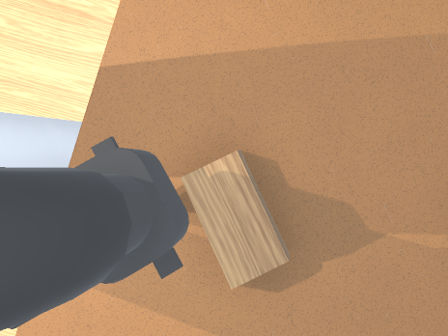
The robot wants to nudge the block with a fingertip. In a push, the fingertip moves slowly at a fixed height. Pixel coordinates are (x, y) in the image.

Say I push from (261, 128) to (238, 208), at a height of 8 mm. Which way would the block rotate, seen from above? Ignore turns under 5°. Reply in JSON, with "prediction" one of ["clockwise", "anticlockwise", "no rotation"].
{"prediction": "anticlockwise"}
